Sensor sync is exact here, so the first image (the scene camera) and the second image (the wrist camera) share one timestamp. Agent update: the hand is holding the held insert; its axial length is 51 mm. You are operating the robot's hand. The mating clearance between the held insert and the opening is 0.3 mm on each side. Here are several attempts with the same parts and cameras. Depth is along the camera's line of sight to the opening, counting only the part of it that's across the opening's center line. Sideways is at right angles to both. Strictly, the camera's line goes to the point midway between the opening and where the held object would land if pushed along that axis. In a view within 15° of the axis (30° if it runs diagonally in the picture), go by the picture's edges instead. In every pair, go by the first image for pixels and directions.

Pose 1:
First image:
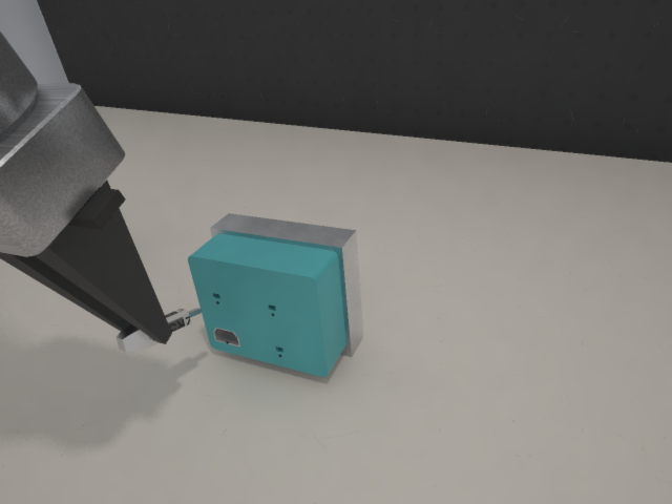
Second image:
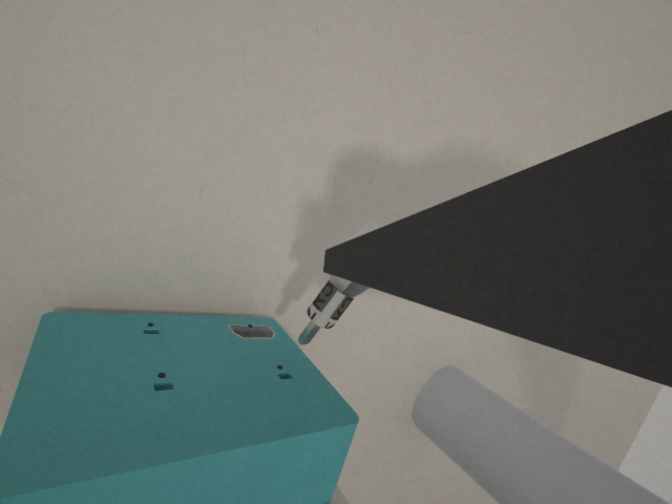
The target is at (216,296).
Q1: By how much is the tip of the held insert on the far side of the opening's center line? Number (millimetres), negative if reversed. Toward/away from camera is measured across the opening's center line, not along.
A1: +7.5
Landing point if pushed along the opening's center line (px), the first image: (209,300)

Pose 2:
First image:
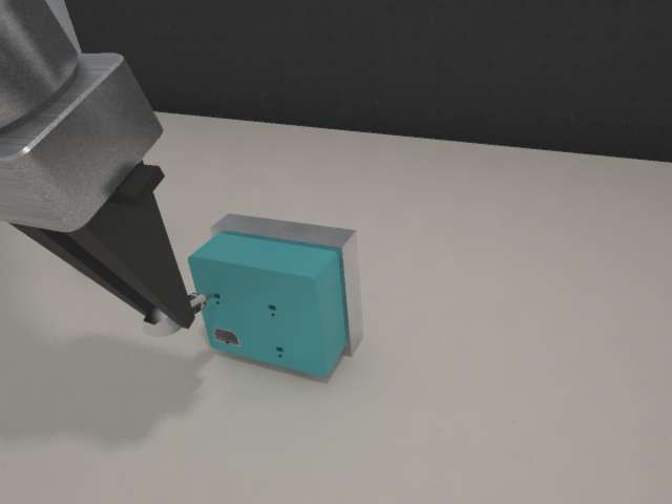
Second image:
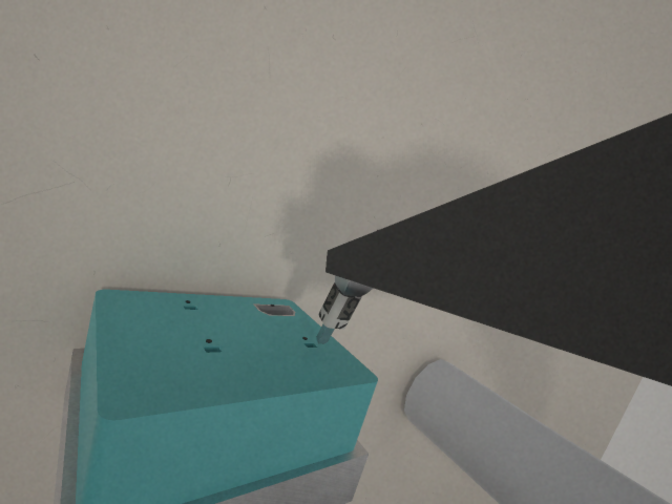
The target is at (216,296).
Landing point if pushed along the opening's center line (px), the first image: (213,291)

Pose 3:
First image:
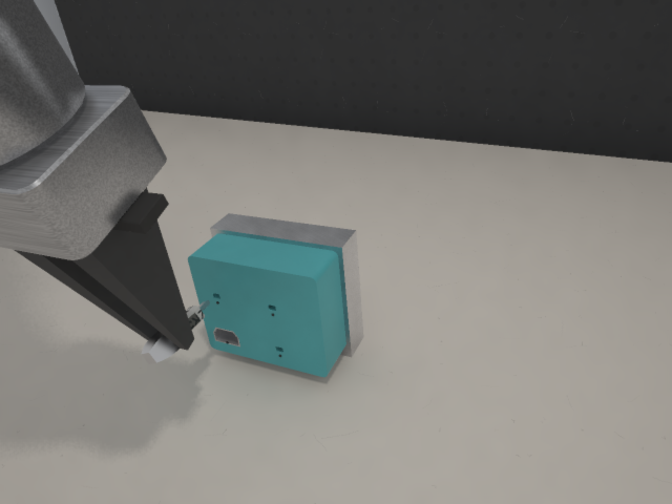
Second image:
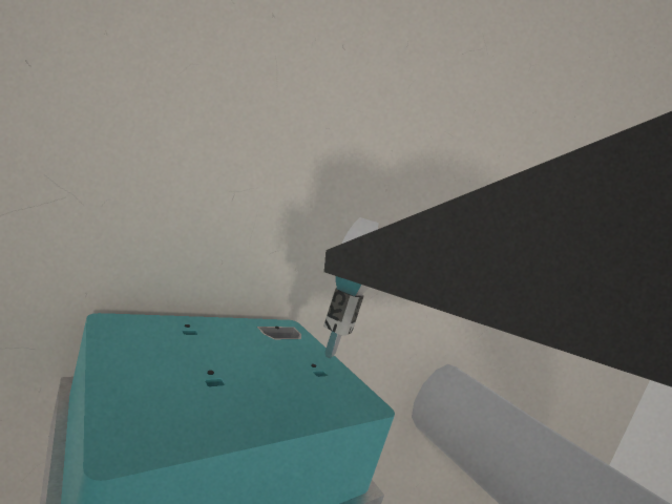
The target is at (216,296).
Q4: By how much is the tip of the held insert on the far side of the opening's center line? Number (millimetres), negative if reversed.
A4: +0.4
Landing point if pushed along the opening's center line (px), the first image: (214,295)

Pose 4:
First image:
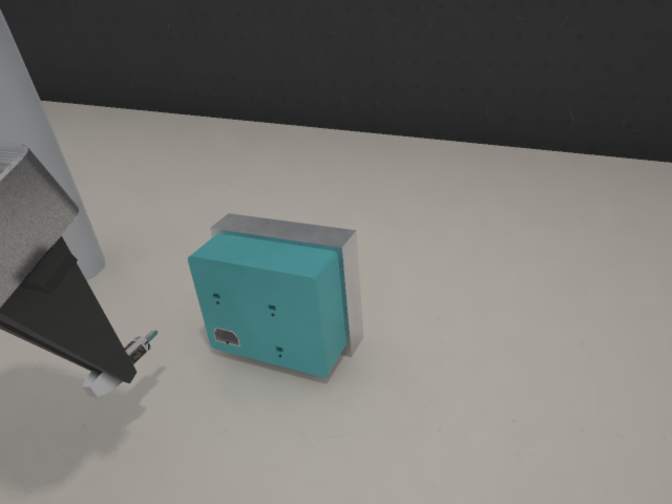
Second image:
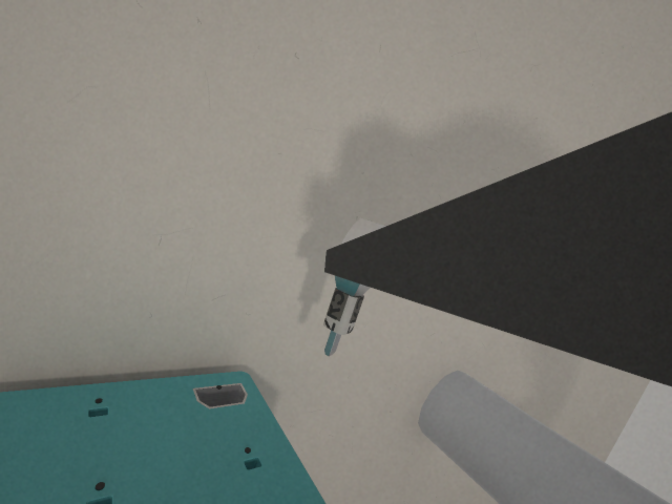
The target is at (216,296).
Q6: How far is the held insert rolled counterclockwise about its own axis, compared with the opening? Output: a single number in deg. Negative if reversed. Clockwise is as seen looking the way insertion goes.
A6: +21
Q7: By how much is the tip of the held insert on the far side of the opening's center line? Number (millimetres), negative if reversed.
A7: +28.0
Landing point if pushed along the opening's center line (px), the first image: (185,304)

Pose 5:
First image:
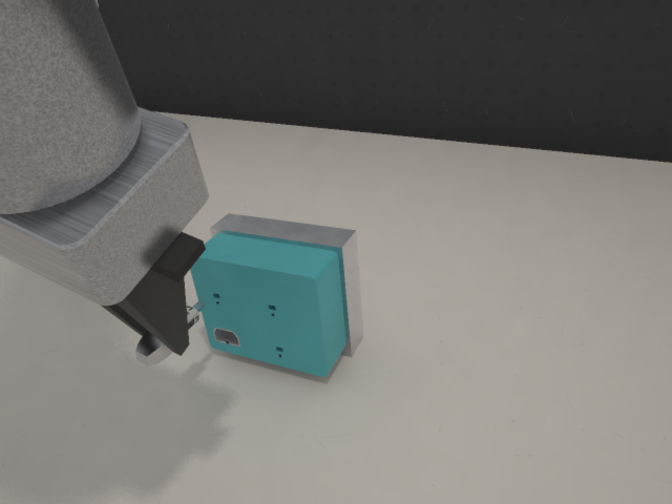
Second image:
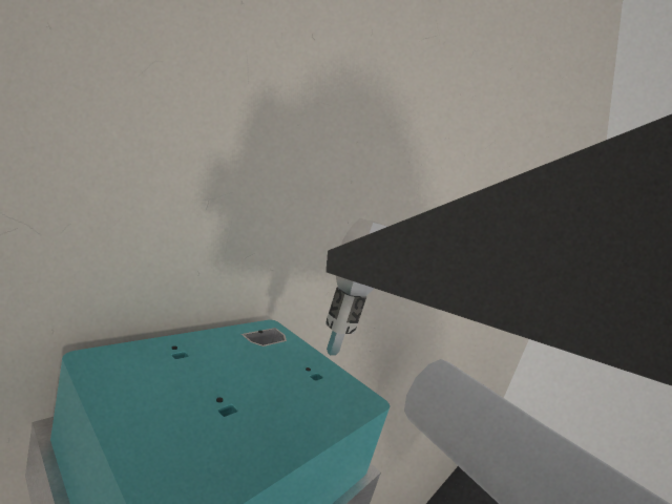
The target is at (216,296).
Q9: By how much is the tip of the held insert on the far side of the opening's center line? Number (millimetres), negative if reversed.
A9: -2.4
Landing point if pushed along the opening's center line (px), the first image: (215,291)
